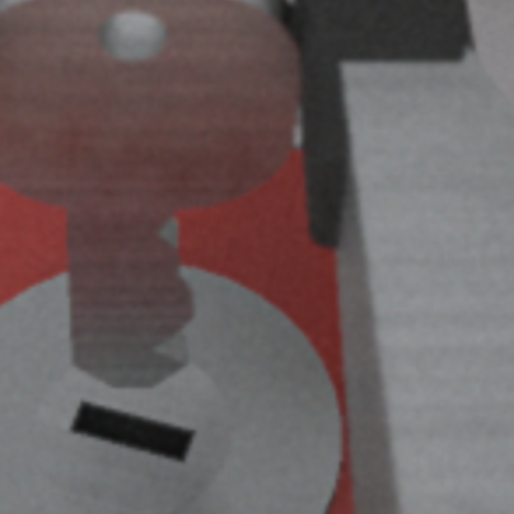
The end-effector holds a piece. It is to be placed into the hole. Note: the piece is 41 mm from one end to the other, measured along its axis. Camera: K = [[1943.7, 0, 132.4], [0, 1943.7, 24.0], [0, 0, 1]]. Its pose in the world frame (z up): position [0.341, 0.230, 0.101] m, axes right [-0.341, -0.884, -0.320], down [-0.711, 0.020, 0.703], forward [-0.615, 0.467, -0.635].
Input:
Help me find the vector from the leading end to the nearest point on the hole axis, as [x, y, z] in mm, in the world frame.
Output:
[0.0, 0.1, 0.9]
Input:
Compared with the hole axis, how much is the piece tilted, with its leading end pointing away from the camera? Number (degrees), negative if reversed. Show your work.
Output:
Leading end at (132, 374)
30 mm back along its center line: (132, 92)
If it were straight, that would be at (107, 102)
The difference has a component of 7.4 px further from the camera
At about 12.43 px/mm, that's 7.4 / 12.43 = 0.6 mm
Its rear end leans asin(0.6 / 30) = 1° that way, so its leading end points nearer to the camera
=> -1
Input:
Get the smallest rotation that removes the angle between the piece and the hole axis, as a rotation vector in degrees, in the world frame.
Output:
[-1, -2, 2]
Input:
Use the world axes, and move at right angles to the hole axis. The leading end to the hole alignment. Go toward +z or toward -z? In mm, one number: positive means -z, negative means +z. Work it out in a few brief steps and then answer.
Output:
Move to the right ≈ -0.4 mm, along [-0.28, -0.87, -0.40]
Move further from the camera ≈ -0.8 mm, along [0.12, 0.38, -0.92]
z: -0.4 × -0.4 + -0.8 × -0.92 = 0.9 mm
=> -0.9
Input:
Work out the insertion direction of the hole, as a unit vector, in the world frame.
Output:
[-0.95, 0.31, 0.00]
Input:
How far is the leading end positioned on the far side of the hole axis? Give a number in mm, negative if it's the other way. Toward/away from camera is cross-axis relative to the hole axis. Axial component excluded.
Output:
0.8
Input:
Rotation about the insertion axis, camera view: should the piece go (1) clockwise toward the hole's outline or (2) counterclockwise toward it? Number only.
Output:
1
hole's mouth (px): (132, 431)
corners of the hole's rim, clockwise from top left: (81, 400), (196, 431), (184, 463), (68, 431)
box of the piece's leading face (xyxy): [114, 360, 150, 388]
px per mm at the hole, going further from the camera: 11.8
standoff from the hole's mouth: 6.2 mm
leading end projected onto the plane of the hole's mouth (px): (137, 421)
